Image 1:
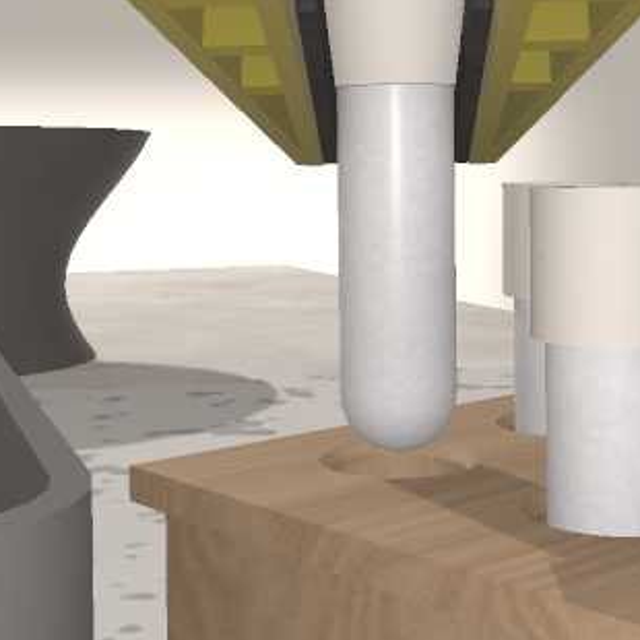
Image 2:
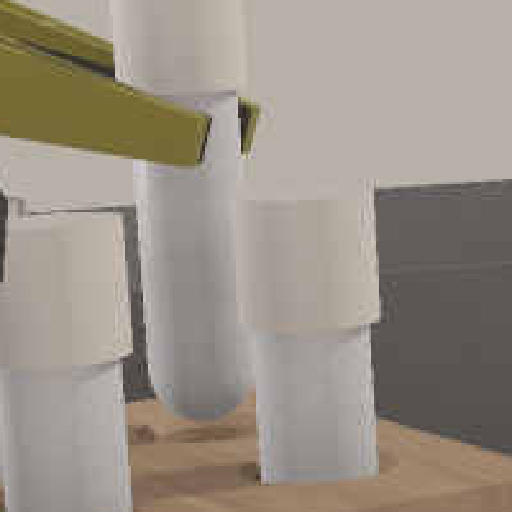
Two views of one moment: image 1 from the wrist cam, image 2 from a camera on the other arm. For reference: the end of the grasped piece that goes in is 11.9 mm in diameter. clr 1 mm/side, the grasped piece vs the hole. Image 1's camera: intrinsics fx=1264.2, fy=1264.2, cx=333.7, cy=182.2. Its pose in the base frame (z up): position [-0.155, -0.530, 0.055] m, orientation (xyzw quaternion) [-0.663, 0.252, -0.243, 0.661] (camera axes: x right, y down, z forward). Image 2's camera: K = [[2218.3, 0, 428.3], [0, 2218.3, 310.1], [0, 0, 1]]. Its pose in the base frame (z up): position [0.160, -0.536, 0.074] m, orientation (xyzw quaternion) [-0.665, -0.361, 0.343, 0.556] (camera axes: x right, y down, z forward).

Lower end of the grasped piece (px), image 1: [398, 449]
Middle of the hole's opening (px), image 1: [399, 458]
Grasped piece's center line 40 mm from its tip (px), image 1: [394, 57]
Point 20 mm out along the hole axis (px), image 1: [397, 263]
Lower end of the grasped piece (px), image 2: [205, 419]
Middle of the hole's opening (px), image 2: [208, 427]
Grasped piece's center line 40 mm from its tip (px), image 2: [180, 62]
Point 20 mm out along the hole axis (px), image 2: [195, 251]
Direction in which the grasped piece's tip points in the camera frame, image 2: [0.06, 0.99, 0.14]
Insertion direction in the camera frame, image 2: [0.05, 0.99, 0.14]
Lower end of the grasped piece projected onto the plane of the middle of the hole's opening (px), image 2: [206, 427]
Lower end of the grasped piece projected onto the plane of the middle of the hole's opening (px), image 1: [399, 459]
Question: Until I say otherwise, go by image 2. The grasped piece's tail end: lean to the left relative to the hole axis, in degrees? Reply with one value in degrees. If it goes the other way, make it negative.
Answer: 0.0
